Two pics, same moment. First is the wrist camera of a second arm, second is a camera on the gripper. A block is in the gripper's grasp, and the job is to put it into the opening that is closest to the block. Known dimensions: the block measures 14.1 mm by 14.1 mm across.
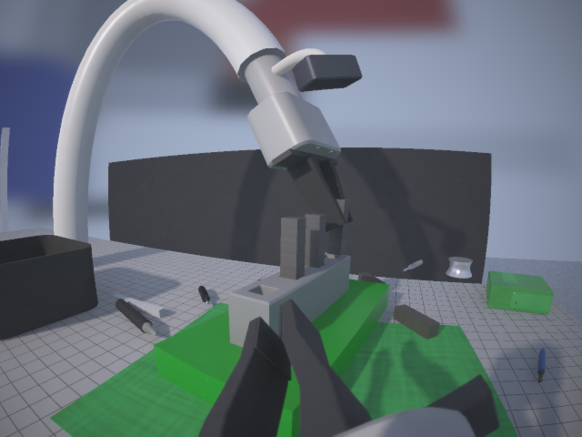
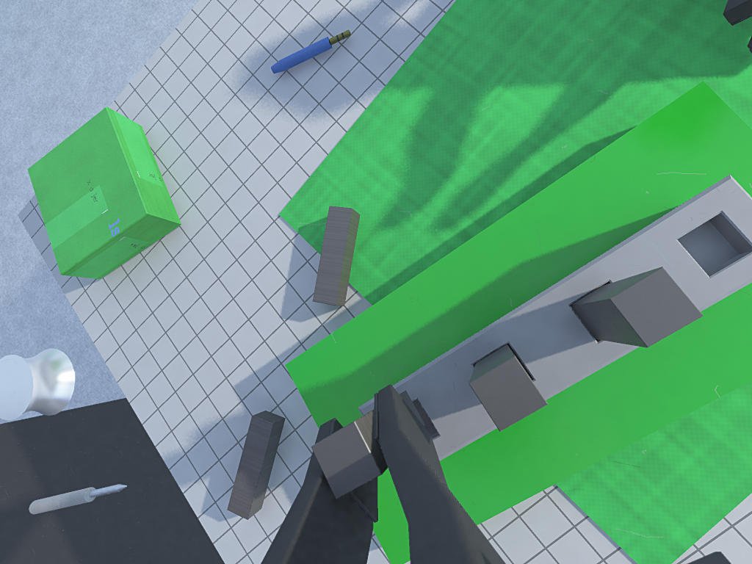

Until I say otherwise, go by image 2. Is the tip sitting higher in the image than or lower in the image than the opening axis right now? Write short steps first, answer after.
Tip at (400, 415), opening at (411, 427)
Gap along the axis ≈ 3.6 mm
Pushed straight in, it lands at (402, 413)
Its miss has a component of 12.7 px toward the top of the picture
Scale that way ≈ 2.64 px/mm
Offset = 12.7 / 2.64 = 4.8 mm
Final answer: Higher

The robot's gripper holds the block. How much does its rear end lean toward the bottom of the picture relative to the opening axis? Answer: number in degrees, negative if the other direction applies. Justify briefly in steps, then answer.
Tip at (400, 415)
50 mm back along its center line: (352, 454)
If it were straight, that would be at (358, 458)
The difference has a component of 3.8 px toward the top of the picture
At about 3.94 px/mm, that's 3.8 / 3.94 = 1.0 mm
Its rear end leans asin(1.0 / 50) = 1° that way, so its tip points toward the bottom of the picture
Final answer: -1

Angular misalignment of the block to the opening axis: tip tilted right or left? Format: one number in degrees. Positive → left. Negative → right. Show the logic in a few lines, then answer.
Tip at (400, 415)
50 mm back along its center line: (352, 454)
If it were straight, that would be at (358, 458)
The difference has a component of 5.7 px left
At about 3.61 px/mm, that's 5.7 / 3.61 = 1.6 mm
Its rear end leans asin(1.6 / 50) = 2° that way, so its tip points right
Final answer: -2

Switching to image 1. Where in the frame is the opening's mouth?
(330, 256)

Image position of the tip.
(336, 253)

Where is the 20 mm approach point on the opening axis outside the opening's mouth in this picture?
(331, 237)

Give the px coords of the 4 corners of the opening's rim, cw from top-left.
(320, 256), (326, 254), (340, 255), (335, 258)

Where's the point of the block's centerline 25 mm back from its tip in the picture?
(338, 229)

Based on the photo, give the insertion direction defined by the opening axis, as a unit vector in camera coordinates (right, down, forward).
[-0.02, 0.99, 0.11]

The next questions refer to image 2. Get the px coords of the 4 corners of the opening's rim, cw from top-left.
(384, 418), (416, 398), (439, 435), (405, 455)

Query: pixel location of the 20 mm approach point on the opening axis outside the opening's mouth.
(399, 441)

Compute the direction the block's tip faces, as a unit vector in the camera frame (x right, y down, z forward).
[0.31, 0.11, 0.95]

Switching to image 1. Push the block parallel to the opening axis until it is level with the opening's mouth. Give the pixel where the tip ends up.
(336, 256)
